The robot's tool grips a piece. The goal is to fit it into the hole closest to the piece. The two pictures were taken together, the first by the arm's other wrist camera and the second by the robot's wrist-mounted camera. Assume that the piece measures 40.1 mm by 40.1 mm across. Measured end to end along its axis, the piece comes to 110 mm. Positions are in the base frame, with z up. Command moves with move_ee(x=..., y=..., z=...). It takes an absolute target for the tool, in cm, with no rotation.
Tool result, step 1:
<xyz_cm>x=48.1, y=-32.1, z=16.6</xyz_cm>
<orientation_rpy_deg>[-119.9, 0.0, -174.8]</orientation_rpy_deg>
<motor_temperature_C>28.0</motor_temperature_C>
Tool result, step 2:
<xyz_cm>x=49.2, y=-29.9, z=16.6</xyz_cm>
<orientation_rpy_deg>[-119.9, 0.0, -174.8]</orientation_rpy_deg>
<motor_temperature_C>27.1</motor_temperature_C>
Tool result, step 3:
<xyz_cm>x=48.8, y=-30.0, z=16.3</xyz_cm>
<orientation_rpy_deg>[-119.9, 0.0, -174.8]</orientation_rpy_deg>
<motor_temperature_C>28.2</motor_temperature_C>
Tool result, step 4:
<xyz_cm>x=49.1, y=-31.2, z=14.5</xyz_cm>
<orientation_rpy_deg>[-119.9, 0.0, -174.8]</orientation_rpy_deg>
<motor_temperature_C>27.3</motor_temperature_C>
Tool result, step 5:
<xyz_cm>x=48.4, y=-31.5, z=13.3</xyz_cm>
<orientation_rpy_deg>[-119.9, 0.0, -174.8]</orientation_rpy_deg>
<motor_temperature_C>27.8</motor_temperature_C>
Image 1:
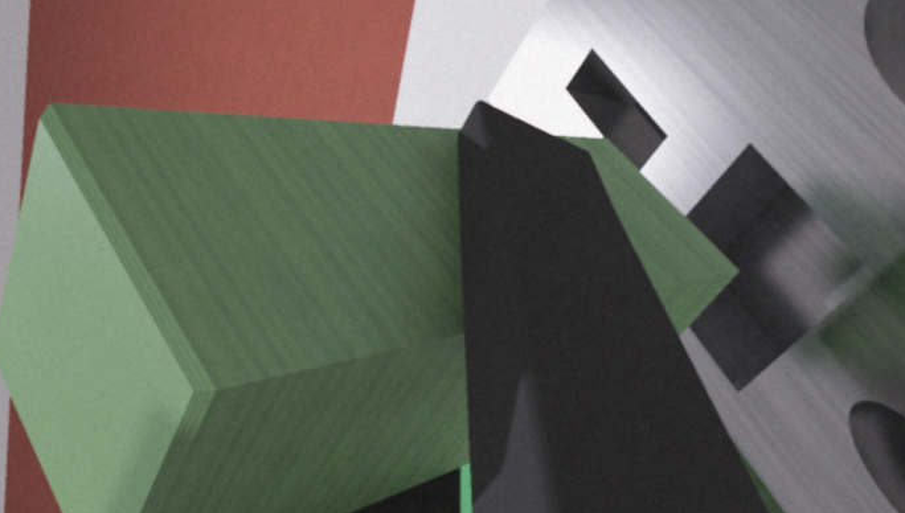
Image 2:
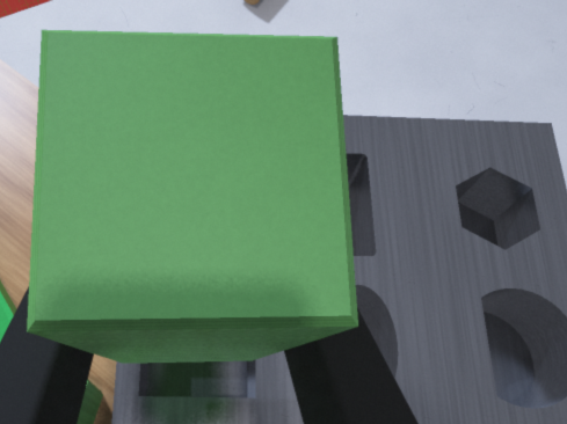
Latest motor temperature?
27.8 C
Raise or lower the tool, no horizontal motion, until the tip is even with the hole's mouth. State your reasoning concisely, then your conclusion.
Now at x=48.4, y=-31.5, z=13.3
Move by x=0.0, y=0.0, z=-4.3
x: 48.4 + 0.0 = 48.4
y: -31.5 + 0.0 = -31.5
z: 13.3 - 4.3 = 9.0
So: move_ee(x=48.4, y=-31.5, z=9.0)
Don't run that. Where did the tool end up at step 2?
x=49.2, y=-29.9, z=16.6
